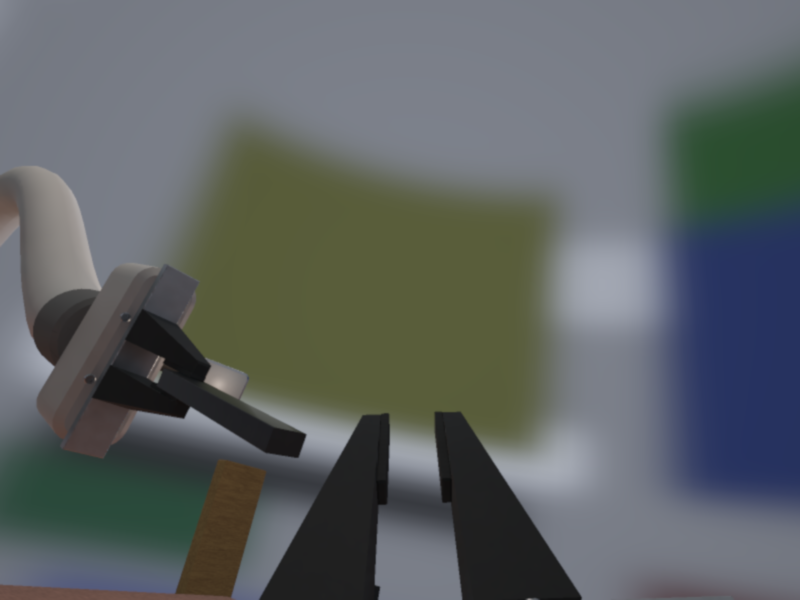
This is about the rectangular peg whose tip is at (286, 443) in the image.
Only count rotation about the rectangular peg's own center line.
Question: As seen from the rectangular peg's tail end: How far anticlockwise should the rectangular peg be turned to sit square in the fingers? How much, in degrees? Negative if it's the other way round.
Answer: 6

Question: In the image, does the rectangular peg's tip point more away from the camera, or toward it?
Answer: toward
